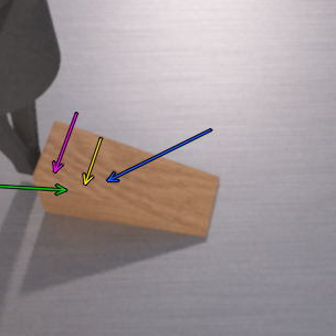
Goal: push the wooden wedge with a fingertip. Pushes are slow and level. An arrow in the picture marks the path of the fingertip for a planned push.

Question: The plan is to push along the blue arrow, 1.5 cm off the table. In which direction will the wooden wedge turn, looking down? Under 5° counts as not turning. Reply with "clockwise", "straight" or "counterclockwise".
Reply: clockwise
